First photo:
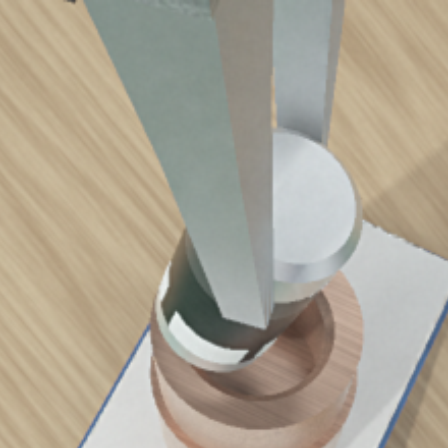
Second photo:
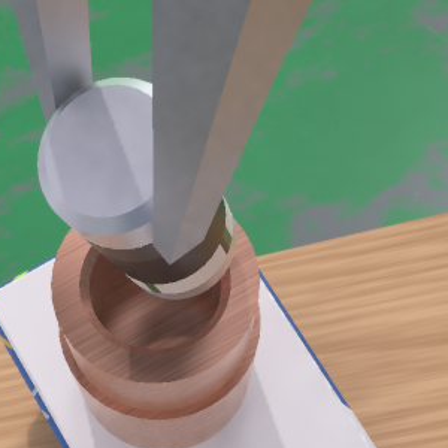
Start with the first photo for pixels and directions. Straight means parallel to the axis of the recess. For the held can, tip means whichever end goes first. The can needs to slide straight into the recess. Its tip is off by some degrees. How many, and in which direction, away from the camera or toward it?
5 degrees, away from the camera.
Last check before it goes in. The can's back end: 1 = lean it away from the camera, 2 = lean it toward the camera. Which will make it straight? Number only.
1
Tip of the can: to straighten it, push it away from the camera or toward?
Toward
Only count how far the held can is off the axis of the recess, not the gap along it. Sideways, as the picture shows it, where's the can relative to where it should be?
Too far left
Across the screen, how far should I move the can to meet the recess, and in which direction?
8.4 mm to the right
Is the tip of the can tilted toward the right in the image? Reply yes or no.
no
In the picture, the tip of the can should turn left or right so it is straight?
right
